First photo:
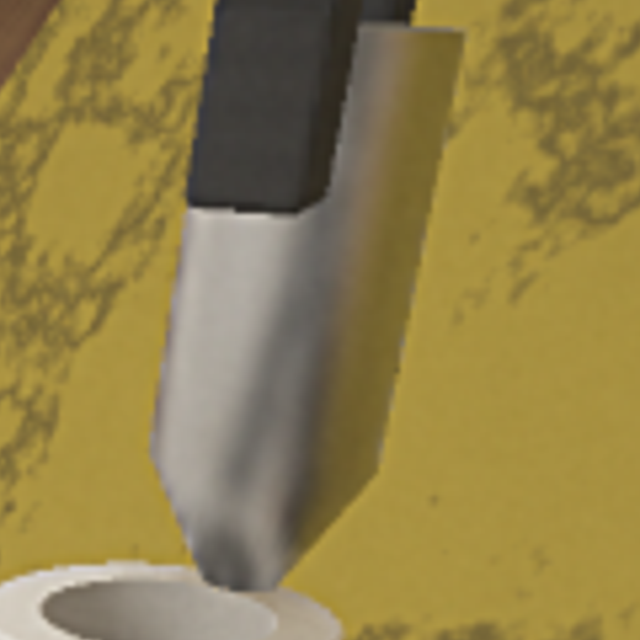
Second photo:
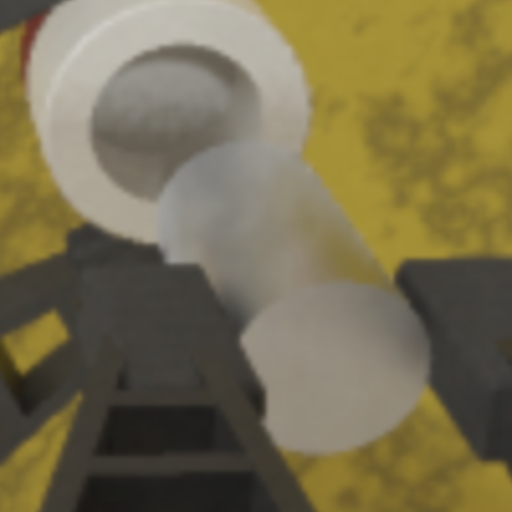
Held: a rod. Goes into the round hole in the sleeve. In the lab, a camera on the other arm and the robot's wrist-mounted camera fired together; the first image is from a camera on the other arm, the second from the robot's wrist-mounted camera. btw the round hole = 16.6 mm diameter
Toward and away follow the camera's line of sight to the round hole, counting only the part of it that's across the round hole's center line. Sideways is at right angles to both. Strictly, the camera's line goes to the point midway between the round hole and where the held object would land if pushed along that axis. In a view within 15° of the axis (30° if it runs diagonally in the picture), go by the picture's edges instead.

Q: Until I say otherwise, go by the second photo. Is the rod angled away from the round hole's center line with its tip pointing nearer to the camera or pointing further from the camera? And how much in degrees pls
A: 4° nearer
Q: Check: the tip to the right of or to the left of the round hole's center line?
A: Right
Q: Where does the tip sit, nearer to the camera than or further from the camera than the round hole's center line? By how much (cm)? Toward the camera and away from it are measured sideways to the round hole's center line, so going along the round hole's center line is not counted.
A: 0.6 cm further
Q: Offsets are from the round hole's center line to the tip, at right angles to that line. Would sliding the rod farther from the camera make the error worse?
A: Yes
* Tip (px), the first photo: (238, 582)
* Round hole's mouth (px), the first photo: (156, 614)
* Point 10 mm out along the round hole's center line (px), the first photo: (169, 482)
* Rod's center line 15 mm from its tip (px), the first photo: (275, 380)
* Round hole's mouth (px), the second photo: (176, 125)
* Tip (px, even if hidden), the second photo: (217, 178)
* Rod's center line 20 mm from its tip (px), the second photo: (269, 267)
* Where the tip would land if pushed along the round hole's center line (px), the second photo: (213, 171)
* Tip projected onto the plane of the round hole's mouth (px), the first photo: (235, 607)
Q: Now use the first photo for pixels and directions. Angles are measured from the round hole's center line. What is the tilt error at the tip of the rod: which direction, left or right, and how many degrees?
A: Left, 3°
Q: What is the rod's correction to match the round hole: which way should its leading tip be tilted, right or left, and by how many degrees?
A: Right, 3 degrees
